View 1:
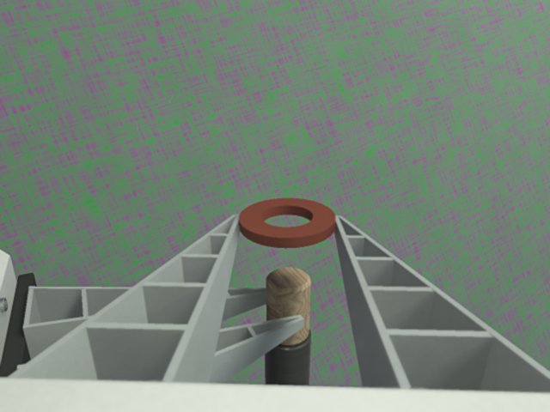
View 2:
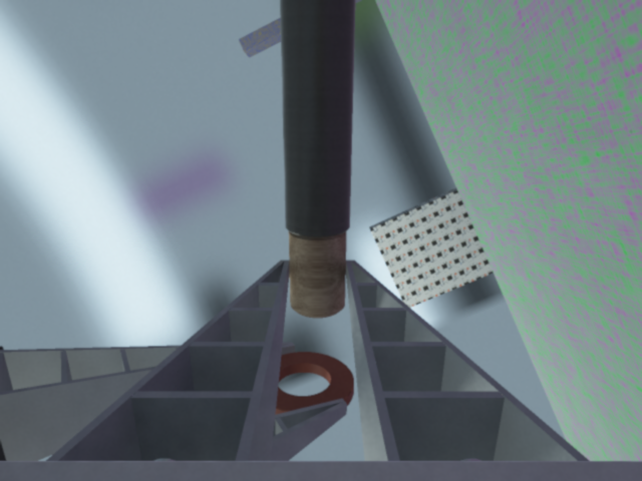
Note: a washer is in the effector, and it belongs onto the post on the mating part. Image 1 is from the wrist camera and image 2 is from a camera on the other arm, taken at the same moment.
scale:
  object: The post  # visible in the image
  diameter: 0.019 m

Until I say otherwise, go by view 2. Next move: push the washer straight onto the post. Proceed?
No. Shift the washer 5 mm right and 4 mm away from the camera. Then guide it straight on.
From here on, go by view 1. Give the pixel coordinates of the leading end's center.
(287, 225)
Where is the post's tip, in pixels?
(288, 277)
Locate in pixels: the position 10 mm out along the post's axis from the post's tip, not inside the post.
(288, 256)
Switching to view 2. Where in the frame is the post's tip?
(317, 306)
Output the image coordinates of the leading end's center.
(303, 378)
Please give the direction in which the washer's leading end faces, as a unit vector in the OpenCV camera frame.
[0.00, -0.95, -0.31]
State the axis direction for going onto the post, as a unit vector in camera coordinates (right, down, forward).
[0.00, -0.94, -0.33]
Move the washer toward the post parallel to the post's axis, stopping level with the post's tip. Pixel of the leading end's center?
(302, 311)
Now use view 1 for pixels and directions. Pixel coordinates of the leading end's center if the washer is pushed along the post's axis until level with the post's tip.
(286, 285)
